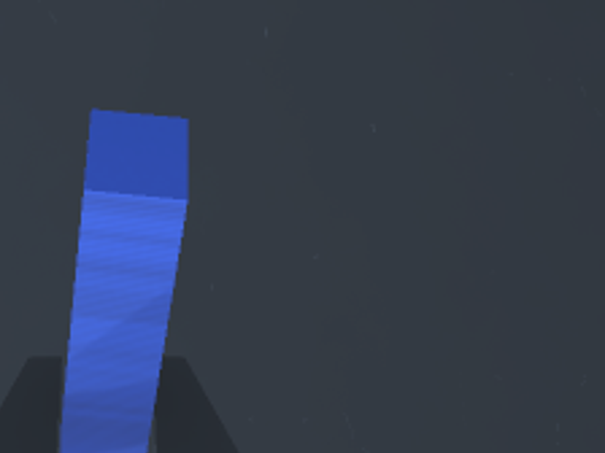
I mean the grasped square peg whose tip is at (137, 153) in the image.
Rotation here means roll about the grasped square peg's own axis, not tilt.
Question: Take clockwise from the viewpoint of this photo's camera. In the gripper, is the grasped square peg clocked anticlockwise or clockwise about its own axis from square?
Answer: clockwise
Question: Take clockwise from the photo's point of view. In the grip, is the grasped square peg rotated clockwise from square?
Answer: yes
